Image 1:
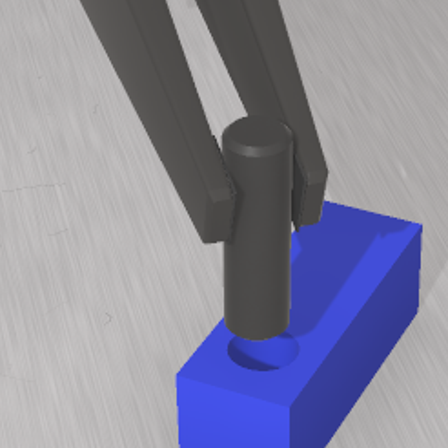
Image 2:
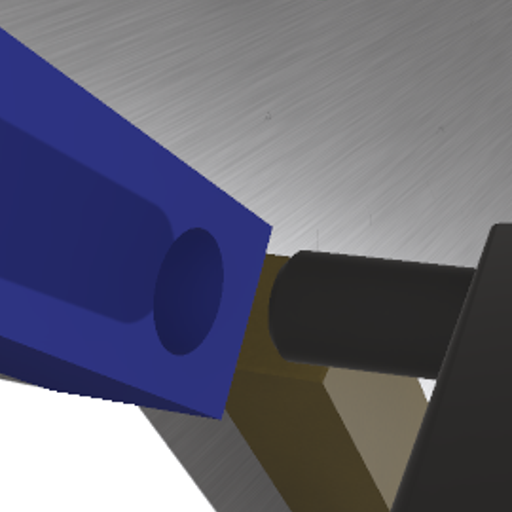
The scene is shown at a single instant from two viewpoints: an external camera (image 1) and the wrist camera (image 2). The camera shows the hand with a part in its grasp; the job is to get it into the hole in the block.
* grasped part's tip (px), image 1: [256, 324]
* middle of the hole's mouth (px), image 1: [263, 348]
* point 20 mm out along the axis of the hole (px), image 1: [262, 270]
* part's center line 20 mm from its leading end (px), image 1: [257, 245]
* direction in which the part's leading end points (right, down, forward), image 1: [-0.01, 0.76, 0.65]
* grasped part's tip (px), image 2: [287, 304]
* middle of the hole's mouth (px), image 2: [190, 291]
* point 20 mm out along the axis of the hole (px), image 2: [343, 313]
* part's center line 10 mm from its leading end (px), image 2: [365, 313]
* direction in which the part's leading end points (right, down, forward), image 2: [-0.97, -0.09, 0.22]
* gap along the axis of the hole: 0.0103 m
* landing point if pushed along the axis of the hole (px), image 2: [212, 293]
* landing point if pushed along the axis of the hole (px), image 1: [257, 363]
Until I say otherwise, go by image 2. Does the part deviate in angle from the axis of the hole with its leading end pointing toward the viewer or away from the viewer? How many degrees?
2.6° toward
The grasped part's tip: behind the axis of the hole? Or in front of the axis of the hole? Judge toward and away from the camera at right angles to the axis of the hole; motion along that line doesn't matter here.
behind
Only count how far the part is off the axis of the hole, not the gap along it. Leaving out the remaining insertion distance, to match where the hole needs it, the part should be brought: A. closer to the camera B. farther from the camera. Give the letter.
A
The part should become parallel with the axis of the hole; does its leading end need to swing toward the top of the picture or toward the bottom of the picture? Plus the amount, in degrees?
1.4° up
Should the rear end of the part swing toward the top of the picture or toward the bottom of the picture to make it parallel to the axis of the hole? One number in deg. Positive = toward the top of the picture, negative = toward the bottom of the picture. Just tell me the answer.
-1.4
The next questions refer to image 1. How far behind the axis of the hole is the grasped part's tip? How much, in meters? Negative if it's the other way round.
-0.0052
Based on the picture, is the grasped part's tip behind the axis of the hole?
no
